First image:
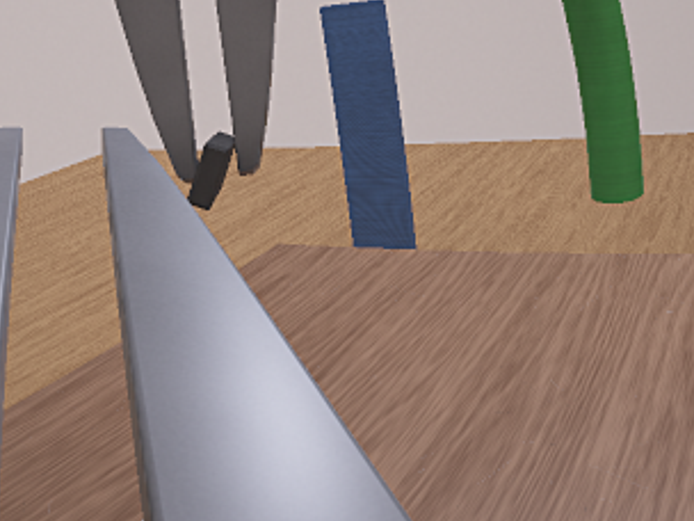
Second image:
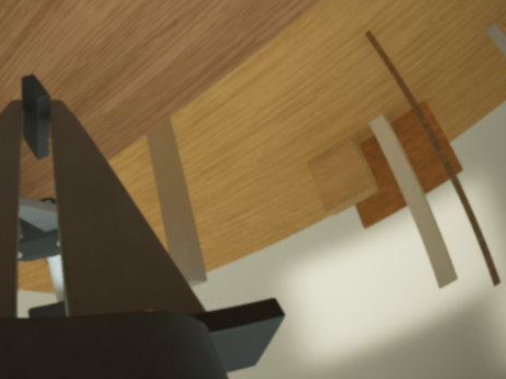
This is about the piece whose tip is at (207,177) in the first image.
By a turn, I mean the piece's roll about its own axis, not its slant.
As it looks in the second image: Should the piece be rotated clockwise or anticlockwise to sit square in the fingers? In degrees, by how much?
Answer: Clockwise, 27°
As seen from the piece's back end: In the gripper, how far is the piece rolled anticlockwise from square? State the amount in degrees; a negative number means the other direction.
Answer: 27
